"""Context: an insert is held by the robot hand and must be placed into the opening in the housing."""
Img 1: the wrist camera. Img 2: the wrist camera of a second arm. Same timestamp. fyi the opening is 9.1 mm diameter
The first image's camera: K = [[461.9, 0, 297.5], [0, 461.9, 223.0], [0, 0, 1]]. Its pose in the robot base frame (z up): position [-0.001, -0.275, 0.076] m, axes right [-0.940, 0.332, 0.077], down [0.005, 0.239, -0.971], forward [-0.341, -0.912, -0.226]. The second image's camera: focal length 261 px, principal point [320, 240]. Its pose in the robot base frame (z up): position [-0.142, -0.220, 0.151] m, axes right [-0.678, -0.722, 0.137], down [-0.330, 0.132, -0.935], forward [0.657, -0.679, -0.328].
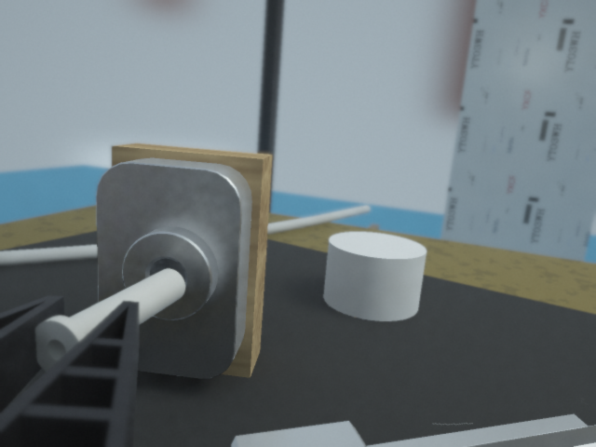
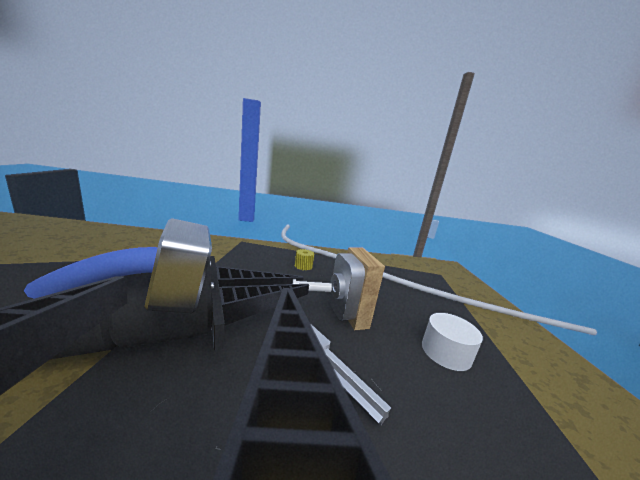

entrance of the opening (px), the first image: [166, 277]
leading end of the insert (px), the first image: [170, 284]
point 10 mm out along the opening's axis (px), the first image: [149, 292]
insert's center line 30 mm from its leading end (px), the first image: [73, 340]
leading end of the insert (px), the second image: [330, 287]
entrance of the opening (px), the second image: [334, 286]
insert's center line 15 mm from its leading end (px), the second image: [314, 286]
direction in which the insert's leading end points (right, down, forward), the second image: [0.98, 0.09, 0.15]
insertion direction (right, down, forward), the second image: [0.94, 0.02, 0.33]
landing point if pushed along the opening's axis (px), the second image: [336, 287]
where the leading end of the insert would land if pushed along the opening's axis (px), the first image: [178, 277]
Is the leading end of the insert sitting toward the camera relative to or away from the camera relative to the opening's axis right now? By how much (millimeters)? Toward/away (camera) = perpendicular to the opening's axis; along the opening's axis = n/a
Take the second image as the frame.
toward, 2.8 mm
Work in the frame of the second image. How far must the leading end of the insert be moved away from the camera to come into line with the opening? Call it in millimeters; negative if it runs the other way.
2.8
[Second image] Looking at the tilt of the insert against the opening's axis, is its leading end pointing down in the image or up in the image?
down
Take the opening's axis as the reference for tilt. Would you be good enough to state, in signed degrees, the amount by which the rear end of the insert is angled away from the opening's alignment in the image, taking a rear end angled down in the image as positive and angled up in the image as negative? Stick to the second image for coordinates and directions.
-6°
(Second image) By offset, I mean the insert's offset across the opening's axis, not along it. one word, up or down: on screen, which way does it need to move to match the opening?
up
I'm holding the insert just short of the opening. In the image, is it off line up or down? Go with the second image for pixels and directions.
down
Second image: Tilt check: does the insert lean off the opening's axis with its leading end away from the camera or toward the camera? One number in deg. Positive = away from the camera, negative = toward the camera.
-10
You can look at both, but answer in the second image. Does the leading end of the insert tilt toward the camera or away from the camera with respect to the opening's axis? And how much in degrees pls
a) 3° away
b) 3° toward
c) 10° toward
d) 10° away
c
